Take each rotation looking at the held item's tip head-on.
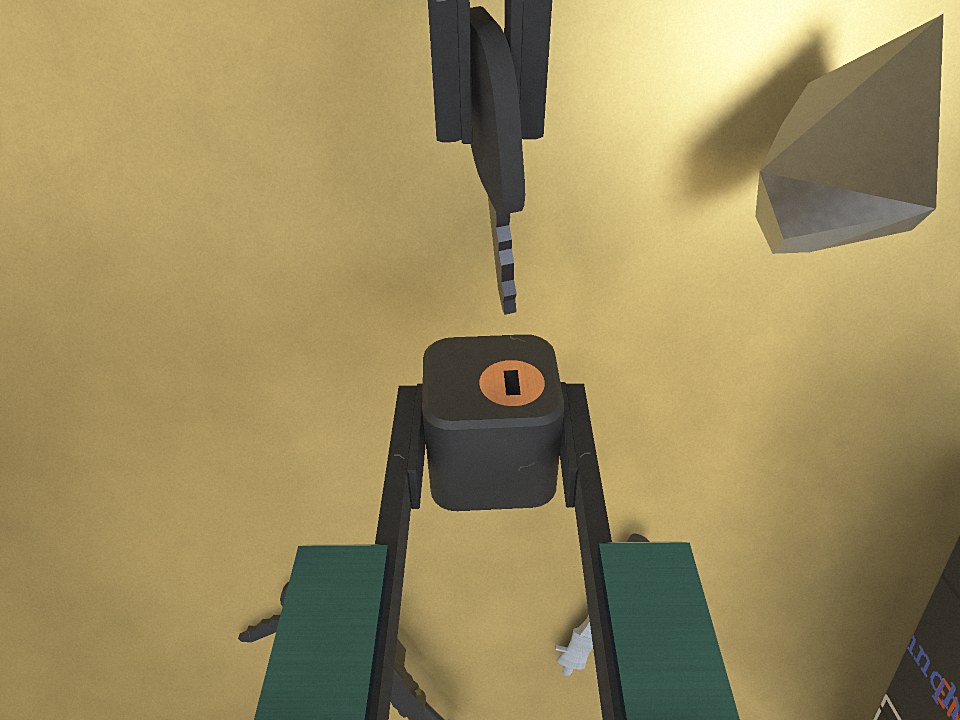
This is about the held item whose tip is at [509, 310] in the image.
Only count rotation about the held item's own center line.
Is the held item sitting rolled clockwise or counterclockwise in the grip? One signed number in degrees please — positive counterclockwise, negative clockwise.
-9
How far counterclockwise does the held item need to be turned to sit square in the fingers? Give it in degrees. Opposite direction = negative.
9
